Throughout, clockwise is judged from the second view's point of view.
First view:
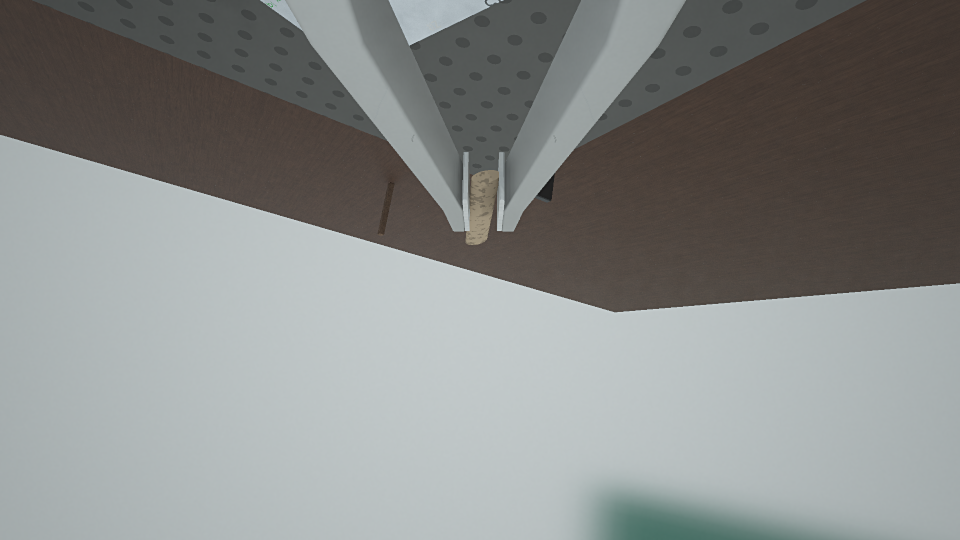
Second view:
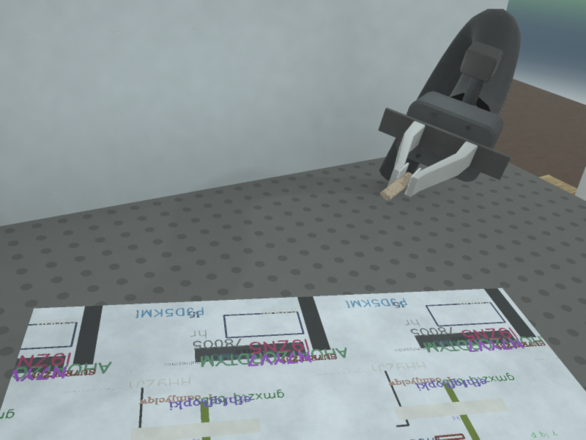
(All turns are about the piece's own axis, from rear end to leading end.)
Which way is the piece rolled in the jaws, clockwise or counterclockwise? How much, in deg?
15° clockwise
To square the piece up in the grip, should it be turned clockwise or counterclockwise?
Counterclockwise
